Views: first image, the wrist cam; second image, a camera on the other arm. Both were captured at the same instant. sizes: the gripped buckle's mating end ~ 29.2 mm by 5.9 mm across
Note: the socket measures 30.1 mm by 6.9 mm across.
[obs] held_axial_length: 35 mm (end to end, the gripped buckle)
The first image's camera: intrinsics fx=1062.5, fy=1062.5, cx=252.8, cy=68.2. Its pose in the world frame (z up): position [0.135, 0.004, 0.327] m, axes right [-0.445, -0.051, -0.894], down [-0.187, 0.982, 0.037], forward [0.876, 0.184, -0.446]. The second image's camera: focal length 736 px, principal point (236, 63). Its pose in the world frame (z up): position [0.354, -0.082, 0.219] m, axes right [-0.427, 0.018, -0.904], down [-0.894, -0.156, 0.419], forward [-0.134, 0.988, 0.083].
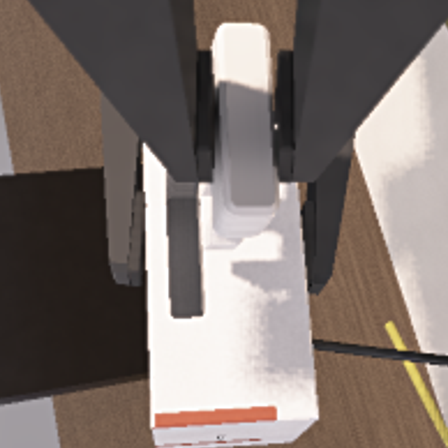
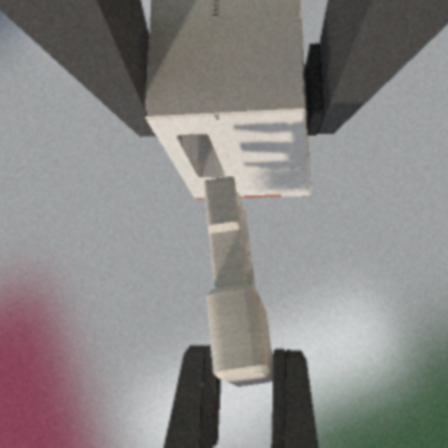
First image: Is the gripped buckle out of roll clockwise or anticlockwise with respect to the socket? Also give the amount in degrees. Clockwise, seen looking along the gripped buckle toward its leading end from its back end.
clockwise, 1 degree

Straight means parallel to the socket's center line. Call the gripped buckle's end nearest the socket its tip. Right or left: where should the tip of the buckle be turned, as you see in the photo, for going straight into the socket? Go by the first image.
right

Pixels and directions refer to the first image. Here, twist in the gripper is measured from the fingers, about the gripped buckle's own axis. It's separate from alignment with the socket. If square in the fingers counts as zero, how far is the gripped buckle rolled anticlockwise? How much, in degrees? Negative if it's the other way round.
3

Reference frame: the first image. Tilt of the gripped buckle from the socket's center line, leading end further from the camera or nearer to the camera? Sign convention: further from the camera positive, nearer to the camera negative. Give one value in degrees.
-1

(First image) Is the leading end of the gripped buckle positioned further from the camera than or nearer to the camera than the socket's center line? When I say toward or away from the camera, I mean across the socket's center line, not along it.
further

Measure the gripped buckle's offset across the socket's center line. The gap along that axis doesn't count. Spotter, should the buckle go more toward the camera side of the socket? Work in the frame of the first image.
Yes

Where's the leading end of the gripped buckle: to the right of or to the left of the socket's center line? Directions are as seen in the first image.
right
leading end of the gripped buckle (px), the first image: (216, 182)
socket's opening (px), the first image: (184, 240)
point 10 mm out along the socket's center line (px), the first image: (185, 226)
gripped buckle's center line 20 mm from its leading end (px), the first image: (233, 145)
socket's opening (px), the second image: (202, 157)
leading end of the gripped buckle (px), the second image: (226, 197)
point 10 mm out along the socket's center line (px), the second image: (202, 201)
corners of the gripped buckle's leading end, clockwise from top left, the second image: (202, 180), (233, 175), (245, 211), (219, 215)
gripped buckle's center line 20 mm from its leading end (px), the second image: (238, 297)
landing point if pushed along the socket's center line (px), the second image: (225, 144)
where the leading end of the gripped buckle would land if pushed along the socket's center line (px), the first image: (214, 200)

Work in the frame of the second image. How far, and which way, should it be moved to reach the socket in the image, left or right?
5 mm left

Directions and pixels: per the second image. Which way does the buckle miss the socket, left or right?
right
